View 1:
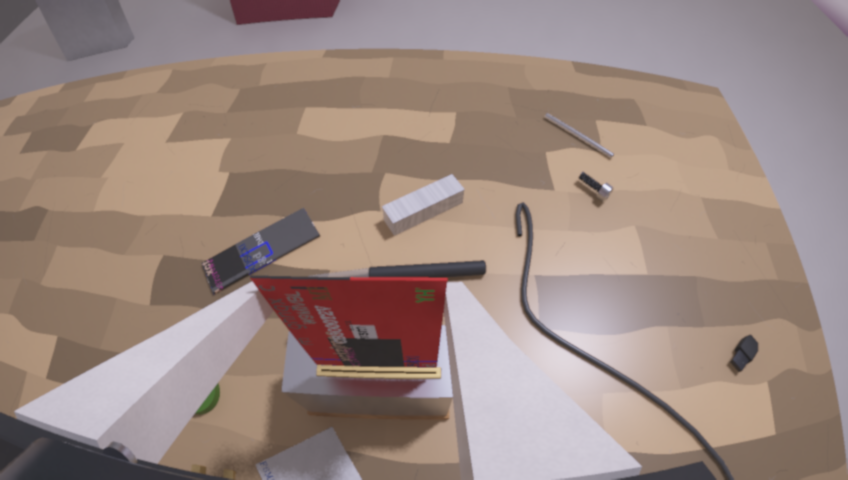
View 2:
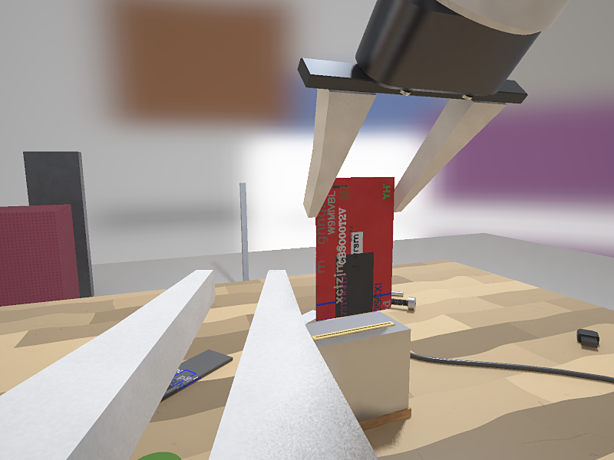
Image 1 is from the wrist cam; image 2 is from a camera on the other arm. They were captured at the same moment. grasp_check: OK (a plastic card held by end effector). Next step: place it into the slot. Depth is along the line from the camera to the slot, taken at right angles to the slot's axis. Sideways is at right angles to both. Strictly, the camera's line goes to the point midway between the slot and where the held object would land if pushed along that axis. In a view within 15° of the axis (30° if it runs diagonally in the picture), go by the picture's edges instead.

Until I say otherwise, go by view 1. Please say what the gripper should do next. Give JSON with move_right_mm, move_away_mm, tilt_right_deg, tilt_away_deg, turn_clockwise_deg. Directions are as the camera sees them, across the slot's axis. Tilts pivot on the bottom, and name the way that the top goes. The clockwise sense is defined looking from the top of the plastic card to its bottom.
{"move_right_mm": -0.1, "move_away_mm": 0.0, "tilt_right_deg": 0, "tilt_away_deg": 0, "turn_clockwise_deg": 0}
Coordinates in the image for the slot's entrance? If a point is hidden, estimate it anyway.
(377, 372)
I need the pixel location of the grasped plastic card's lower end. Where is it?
(375, 366)
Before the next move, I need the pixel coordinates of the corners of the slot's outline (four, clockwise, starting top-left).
(323, 368), (434, 371), (434, 373), (323, 371)
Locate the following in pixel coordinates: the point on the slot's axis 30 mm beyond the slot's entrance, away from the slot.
(370, 353)
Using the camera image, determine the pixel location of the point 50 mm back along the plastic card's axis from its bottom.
(361, 326)
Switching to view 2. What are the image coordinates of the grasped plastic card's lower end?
(355, 314)
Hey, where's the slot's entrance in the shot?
(354, 329)
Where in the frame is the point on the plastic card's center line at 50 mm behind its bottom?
(356, 236)
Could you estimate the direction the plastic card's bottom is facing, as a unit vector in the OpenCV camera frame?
[0.01, 0.99, 0.15]
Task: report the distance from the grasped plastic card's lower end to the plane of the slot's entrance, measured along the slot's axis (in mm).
10.1 mm
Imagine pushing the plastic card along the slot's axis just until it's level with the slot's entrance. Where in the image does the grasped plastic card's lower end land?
(354, 329)
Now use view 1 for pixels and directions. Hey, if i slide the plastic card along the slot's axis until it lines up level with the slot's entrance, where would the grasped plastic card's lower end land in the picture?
(378, 372)
